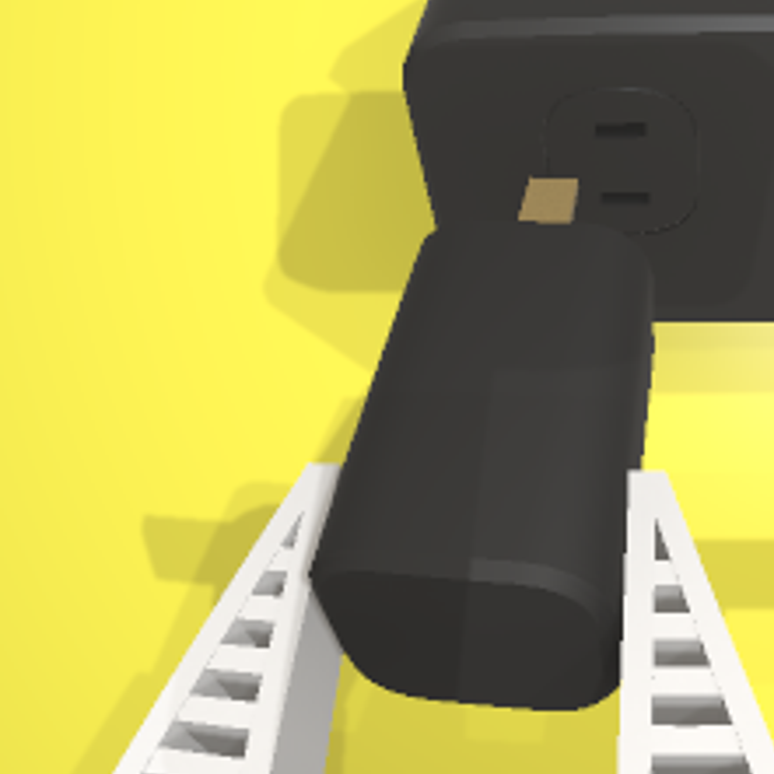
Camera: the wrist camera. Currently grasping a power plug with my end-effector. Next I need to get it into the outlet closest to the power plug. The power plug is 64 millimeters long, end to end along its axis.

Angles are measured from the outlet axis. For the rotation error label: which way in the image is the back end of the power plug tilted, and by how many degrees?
Left, 3°
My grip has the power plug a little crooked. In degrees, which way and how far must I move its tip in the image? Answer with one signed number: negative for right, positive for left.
3°
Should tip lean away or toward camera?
toward
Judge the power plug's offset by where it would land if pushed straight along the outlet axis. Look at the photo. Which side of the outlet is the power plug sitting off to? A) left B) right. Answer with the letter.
A
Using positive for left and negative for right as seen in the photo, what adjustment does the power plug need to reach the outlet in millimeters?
-8 mm
